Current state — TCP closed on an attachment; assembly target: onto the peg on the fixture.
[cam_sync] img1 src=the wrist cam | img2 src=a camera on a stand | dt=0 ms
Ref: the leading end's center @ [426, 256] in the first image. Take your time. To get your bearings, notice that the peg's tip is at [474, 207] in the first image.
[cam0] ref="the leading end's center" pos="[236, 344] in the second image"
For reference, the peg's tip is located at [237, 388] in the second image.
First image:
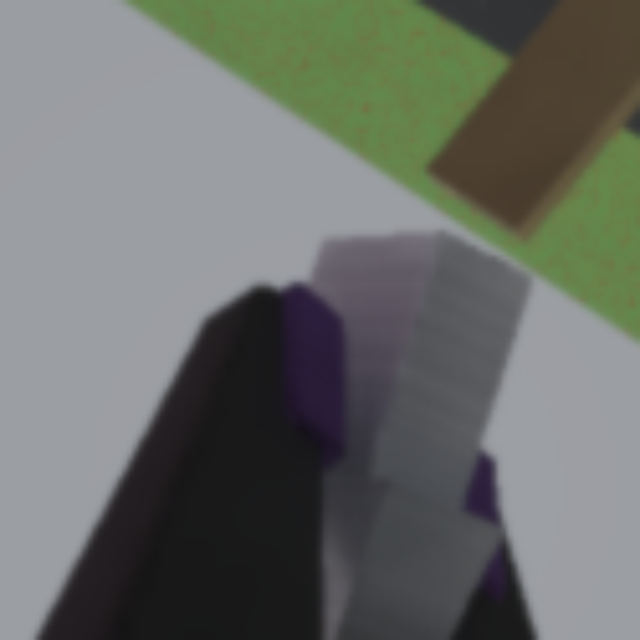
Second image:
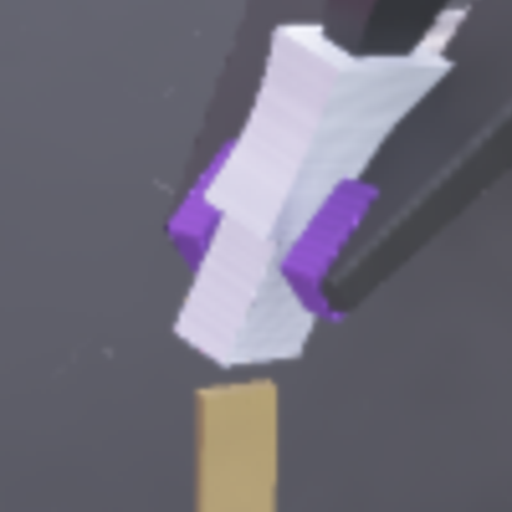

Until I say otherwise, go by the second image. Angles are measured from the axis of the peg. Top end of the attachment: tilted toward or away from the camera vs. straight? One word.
away
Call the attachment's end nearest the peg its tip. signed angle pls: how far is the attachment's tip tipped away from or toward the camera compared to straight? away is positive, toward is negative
-2°
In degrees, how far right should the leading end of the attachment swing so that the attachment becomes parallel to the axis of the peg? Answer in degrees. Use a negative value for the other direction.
21
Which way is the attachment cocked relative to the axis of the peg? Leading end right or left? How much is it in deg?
left, 21°
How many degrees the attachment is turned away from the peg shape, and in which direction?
31° counterclockwise
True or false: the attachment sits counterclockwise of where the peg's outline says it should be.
True.
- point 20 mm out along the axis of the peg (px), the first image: [306, 414]
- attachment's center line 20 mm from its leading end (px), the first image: [343, 511]
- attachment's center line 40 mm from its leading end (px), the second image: [358, 63]
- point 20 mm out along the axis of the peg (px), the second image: [238, 242]
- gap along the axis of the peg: 5 mm
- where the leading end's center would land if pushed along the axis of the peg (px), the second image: [235, 383]
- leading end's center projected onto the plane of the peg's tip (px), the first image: [472, 200]
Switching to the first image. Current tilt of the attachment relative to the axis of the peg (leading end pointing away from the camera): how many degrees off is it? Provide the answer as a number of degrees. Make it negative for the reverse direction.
6
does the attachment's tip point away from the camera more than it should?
yes
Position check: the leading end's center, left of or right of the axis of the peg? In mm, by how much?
0 mm
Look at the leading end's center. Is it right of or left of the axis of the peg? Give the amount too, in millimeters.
0 mm
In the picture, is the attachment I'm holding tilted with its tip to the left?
Yes
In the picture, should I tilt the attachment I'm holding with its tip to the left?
No
